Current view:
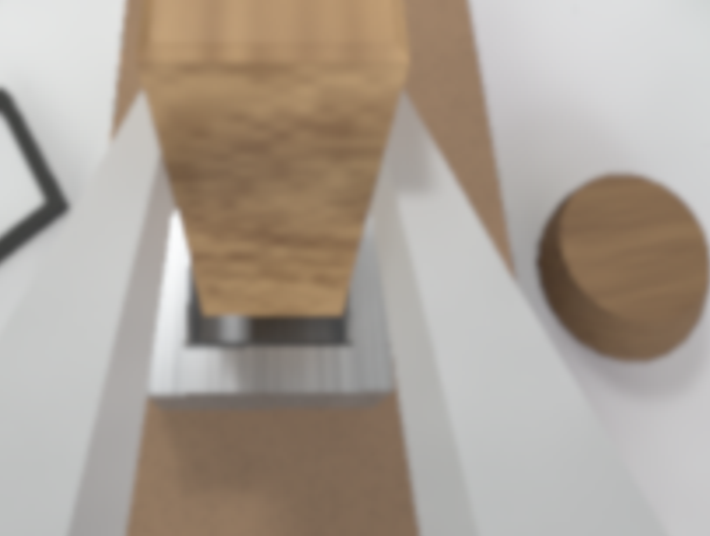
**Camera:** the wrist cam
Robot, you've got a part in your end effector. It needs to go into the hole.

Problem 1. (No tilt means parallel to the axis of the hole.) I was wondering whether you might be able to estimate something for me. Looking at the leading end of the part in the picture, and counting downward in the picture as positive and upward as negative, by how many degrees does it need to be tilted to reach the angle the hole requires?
-3°
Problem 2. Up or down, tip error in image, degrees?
Down 3°
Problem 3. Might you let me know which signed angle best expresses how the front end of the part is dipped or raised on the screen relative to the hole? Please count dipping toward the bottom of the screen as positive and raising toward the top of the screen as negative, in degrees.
+3°
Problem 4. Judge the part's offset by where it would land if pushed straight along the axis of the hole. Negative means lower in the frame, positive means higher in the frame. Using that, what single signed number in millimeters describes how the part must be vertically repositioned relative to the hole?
-1.6 mm
